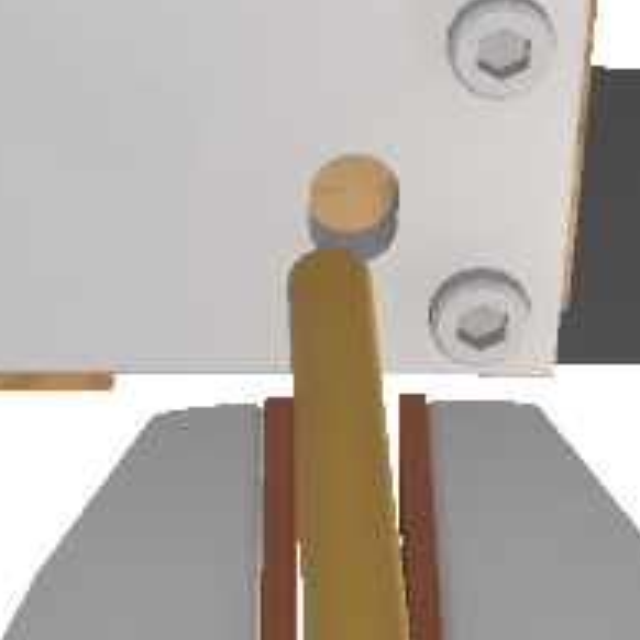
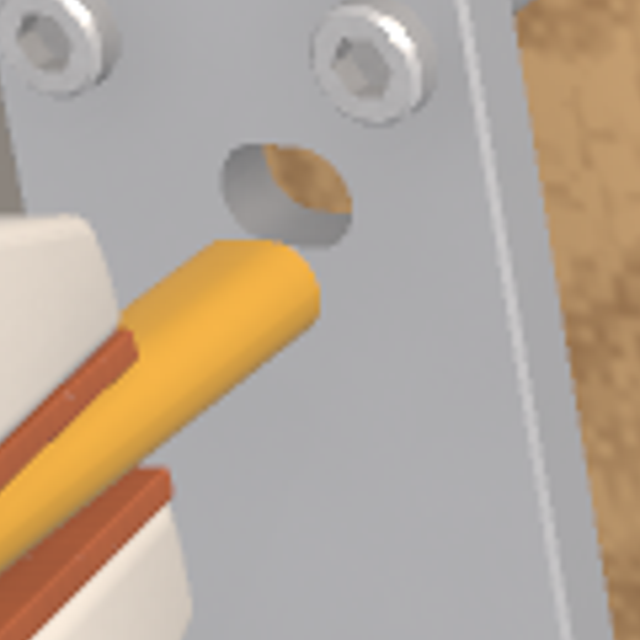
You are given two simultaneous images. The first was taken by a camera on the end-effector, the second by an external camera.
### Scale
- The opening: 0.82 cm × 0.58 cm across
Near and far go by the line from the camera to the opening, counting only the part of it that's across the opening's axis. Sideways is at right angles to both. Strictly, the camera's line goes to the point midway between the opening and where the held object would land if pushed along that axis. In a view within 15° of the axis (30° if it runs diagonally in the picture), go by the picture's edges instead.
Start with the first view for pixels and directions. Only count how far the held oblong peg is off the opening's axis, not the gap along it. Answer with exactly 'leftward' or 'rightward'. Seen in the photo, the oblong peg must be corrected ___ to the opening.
rightward
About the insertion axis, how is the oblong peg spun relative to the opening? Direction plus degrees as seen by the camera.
CCW 4°
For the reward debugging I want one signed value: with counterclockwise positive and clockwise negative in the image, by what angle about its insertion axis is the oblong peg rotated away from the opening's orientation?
4°
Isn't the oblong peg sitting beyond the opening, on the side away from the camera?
Yes
